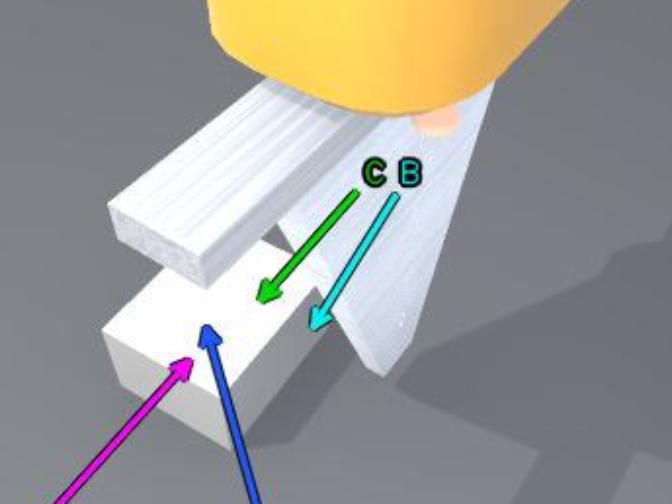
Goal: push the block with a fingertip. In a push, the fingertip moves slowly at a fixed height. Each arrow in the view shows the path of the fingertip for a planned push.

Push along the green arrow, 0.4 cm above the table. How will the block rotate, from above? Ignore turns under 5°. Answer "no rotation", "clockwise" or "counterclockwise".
no rotation
